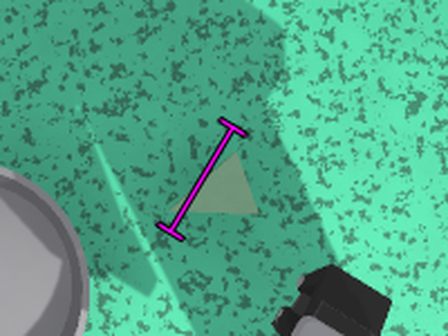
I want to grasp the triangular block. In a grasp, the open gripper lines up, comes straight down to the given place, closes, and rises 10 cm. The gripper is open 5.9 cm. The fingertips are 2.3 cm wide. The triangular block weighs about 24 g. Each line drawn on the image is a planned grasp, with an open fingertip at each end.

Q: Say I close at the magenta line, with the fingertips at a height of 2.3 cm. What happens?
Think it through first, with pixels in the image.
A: Open fingertips: (170, 231) and (232, 127)
Way in: clear.
The fingers overlap it by 1.9 cm from their tips.
Width at the pads: 4.0 cm
Once gripped, the pads press on it head-on.
Weight: about 24 g
Center of mass: (220, 191), 0.9 cm horizontally from the middle of where it's gripped
The pads can hold that.
Answer: It's held firmly, and lifts cleanly.
